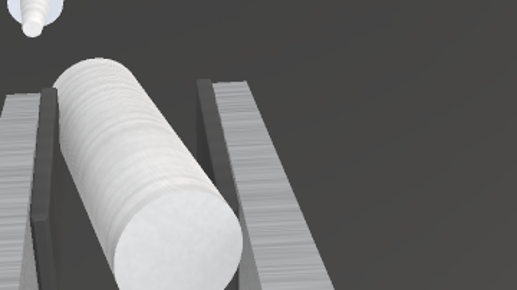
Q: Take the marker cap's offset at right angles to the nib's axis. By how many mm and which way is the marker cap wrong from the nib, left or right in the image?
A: 10.1 mm right
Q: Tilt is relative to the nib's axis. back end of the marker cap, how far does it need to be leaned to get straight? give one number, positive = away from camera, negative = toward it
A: +15°
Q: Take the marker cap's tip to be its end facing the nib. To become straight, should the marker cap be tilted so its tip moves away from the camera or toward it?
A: It should be tilted so its tip moves toward the camera.
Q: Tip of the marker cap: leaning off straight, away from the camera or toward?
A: Away
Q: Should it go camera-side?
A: Yes.
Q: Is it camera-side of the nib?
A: No.
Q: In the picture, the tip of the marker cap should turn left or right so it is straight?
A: right
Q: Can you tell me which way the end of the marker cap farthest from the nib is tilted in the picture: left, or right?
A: Right
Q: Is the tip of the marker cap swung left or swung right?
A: It's swung left.
